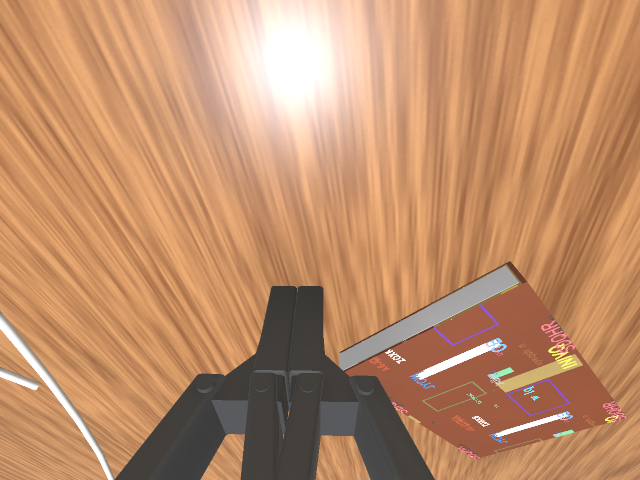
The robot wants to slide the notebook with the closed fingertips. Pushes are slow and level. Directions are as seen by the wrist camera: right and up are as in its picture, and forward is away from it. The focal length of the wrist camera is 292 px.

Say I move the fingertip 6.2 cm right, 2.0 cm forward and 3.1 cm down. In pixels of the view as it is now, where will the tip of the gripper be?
(434, 363)

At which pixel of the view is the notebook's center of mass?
(488, 386)

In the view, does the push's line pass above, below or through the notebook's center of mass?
Through it

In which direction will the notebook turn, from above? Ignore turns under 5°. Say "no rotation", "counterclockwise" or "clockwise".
no rotation

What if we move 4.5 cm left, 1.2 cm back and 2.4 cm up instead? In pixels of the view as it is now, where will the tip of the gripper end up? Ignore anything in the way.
(169, 246)

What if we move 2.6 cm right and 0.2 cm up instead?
(363, 301)

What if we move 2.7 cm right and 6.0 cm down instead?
(366, 458)
